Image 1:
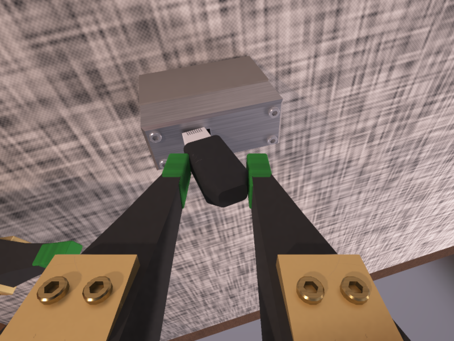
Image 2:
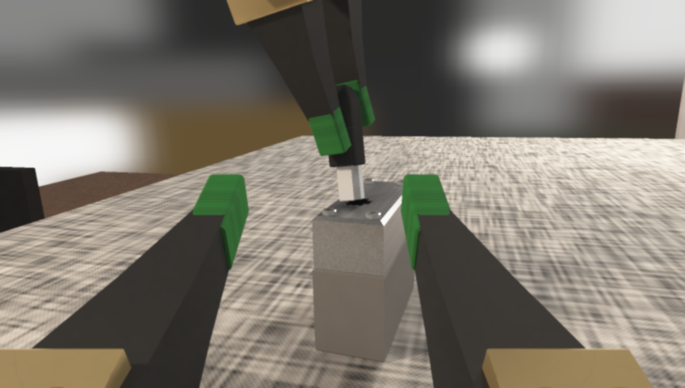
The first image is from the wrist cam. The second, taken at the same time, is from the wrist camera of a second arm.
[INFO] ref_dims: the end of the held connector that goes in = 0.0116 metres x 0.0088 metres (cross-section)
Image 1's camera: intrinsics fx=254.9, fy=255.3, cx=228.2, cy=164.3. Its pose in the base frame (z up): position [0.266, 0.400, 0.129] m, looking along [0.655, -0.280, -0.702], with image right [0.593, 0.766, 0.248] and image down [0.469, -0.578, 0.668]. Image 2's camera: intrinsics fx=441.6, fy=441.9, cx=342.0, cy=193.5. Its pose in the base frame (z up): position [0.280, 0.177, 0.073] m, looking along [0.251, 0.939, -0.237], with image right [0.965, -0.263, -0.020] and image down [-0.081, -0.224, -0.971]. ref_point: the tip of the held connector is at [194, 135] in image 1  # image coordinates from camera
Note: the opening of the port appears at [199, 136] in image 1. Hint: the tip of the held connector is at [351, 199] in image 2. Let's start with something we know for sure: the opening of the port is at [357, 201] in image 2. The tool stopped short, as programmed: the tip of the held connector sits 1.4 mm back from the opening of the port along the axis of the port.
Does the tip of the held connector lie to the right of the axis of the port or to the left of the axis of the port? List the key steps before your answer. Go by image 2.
Tip at [351, 199], port at [357, 201]
Gap along the axis ≈ 1.4 mm
Pushed straight in, it lands at [351, 202]
Its miss has a component of 6.6 px left
Scale that way ≈ 2.25 px/mm
Offset = 6.6 / 2.25 = 2.9 mm
=> left
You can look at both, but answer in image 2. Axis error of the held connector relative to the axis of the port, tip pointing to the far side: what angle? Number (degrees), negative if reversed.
-11
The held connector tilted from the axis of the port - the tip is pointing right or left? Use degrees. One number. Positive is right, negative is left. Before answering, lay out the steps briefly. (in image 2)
Tip at [351, 199]
30 mm back along its center line: [344, 131]
If it were straight, that would be at [350, 131]
The difference has a component of 5.4 px left
At about 2.31 px/mm, that's 5.4 / 2.31 = 2.3 mm
Its rear end leans asin(2.3 / 30) = 4° that way, so its tip points right
=> +4
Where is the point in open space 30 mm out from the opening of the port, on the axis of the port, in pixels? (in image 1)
[210, 177]
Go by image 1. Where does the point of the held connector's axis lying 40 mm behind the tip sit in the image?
[223, 181]
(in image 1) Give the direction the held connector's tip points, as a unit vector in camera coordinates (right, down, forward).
[-0.39, -0.53, 0.76]
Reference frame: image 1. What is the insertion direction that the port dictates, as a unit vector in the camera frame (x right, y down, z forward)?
[-0.25, -0.67, 0.70]
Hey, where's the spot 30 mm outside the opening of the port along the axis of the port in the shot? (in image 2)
[356, 134]
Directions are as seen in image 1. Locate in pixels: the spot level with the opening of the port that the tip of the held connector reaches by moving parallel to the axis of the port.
[193, 133]
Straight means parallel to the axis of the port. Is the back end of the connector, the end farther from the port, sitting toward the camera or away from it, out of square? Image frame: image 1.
Toward the camera
